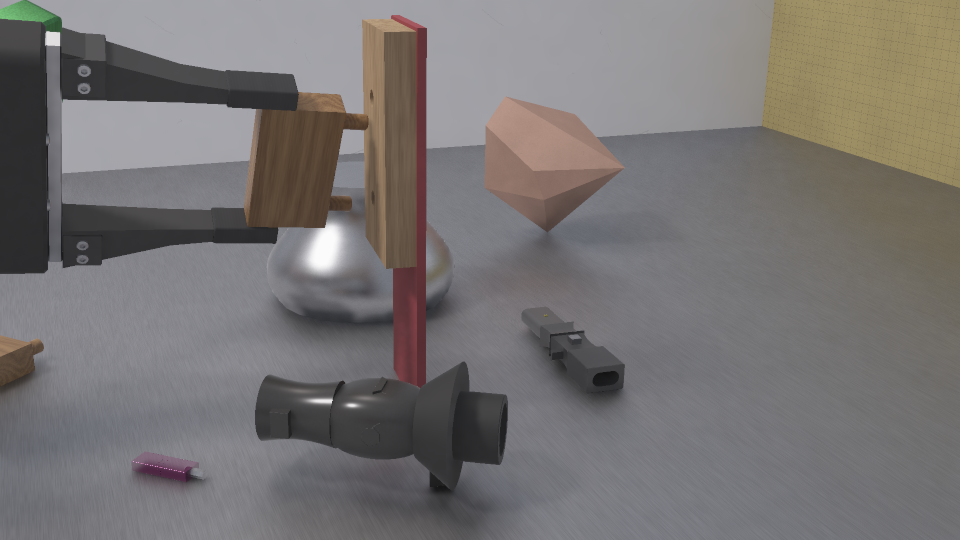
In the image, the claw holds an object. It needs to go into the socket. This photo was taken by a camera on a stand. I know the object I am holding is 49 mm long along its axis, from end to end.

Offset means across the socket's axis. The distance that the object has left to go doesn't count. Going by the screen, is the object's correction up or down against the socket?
The correction is up on the screen.
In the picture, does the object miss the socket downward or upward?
It misses downward in the picture.
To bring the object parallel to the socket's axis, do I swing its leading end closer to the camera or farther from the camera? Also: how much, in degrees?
Closer, 5°
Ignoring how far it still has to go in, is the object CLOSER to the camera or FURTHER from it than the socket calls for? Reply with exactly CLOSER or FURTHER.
FURTHER
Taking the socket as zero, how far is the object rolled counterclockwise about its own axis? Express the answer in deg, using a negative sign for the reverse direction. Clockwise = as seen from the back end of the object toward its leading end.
-23
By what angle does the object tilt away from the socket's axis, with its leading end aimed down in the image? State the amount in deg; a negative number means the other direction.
5
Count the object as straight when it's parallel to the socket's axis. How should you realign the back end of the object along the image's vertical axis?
Tilt it down
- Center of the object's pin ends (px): (358, 164)
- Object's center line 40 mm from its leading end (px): (273, 161)
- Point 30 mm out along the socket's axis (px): (306, 152)
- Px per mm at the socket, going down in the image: 2.2
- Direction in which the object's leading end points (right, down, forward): [0.94, 0.00, 0.35]
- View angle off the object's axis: 76°
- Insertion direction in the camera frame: [0.96, -0.07, 0.26]
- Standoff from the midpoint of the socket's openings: 4.5 mm
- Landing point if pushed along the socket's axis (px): (367, 163)
